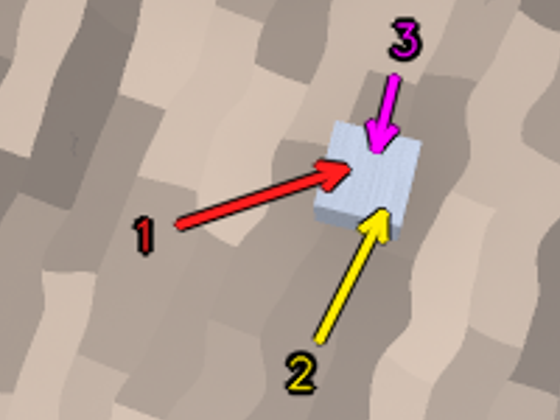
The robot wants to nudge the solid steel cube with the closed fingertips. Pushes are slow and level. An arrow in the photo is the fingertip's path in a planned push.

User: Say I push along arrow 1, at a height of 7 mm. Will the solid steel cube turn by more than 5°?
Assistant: Yes
